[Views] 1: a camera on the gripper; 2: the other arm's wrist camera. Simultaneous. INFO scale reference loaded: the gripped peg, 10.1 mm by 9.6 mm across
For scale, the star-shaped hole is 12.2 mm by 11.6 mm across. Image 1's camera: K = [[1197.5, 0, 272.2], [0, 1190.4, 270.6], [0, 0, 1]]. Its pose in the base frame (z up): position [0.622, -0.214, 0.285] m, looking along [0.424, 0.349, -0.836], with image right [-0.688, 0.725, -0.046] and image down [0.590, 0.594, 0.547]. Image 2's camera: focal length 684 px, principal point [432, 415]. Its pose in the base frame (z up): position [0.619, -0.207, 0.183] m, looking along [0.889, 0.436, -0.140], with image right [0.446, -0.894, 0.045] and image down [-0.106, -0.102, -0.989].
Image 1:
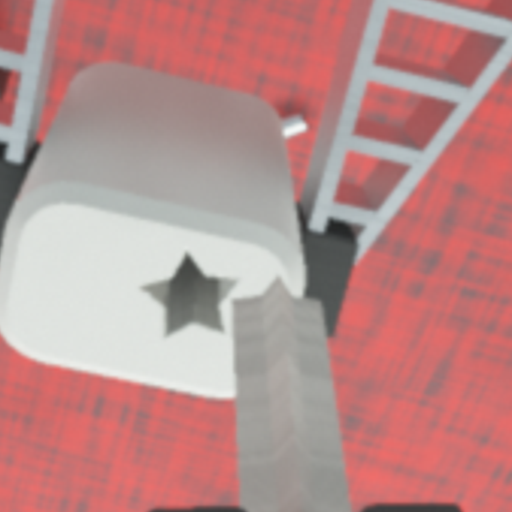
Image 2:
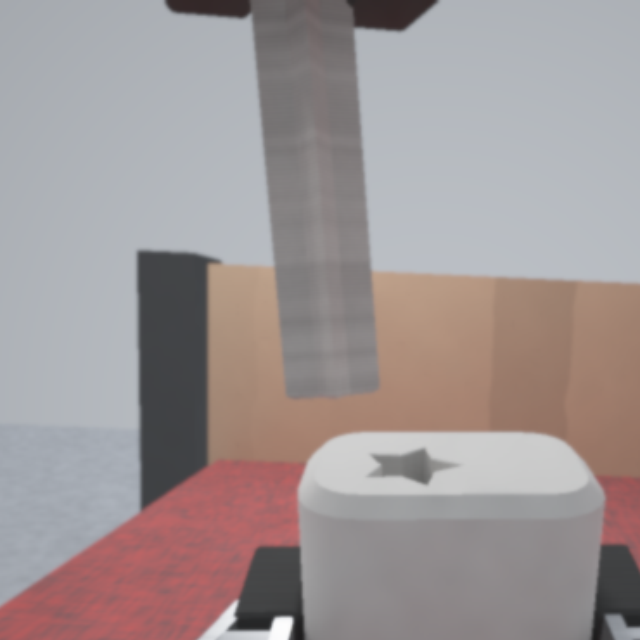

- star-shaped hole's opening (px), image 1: [191, 297]
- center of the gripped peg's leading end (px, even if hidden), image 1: [274, 309]
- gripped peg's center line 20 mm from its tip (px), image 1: [285, 430]
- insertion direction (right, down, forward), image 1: [-0.03, -0.41, 0.91]
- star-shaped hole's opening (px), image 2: [410, 464]
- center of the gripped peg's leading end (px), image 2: [332, 394]
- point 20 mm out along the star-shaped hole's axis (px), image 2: [411, 303]
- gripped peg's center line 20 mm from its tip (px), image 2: [317, 208]
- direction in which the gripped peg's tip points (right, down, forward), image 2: [0.06, 0.99, 0.13]
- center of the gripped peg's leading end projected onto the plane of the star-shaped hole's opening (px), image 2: [335, 484]
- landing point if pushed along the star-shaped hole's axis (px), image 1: [271, 271]
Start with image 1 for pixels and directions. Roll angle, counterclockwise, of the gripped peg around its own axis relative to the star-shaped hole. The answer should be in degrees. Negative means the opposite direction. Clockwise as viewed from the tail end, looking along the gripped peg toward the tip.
-7
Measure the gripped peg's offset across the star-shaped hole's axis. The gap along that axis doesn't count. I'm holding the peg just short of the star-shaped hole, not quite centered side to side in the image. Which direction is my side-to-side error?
Rightward.
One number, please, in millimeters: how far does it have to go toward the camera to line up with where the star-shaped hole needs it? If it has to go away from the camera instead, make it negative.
-4 mm
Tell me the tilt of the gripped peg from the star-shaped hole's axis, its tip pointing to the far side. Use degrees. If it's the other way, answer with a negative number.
-11
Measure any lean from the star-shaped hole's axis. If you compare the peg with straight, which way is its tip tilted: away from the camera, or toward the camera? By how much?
Toward the camera, 11 degrees
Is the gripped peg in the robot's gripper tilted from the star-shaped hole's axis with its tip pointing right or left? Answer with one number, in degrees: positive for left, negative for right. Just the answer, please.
1
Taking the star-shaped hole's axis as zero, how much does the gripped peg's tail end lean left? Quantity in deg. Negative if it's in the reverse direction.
-1
